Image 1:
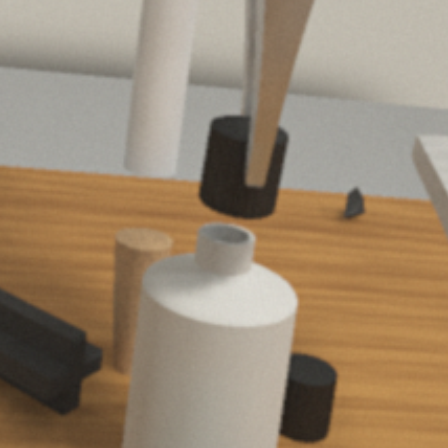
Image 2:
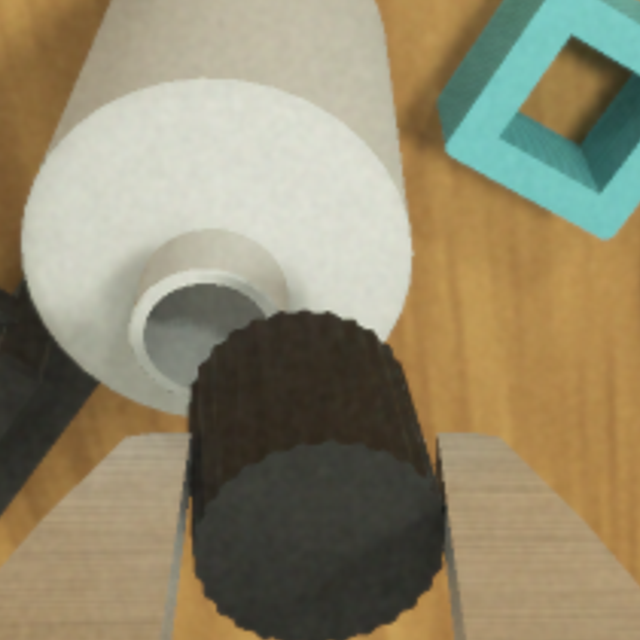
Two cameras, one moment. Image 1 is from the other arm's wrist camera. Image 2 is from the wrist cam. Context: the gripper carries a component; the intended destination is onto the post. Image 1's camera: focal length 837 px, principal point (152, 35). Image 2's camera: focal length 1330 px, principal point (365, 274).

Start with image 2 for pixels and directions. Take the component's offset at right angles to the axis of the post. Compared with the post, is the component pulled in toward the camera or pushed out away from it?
Pulled in

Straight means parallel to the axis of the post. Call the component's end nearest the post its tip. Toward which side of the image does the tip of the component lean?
Left

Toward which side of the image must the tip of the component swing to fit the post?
Right

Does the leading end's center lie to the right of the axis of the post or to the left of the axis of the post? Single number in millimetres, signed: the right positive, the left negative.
10

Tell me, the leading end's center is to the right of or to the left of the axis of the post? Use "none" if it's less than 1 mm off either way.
right
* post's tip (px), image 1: (226, 233)
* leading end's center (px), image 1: (236, 201)
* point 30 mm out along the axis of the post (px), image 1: (239, 136)
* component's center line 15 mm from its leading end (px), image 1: (245, 152)
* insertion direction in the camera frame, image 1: [-0.11, 0.98, 0.14]
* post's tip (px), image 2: (207, 338)
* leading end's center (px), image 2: (299, 405)
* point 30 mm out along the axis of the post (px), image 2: (183, 519)
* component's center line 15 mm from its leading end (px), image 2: (314, 497)
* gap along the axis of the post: 13 mm
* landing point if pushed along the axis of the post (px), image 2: (300, 333)
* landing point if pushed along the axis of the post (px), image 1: (230, 246)

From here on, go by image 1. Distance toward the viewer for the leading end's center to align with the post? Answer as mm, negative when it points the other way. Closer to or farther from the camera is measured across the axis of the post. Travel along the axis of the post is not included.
-10

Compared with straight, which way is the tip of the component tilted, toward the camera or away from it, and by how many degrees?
Away from the camera, 5.7°

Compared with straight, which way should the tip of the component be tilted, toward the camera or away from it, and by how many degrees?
Toward the camera, 5.7°
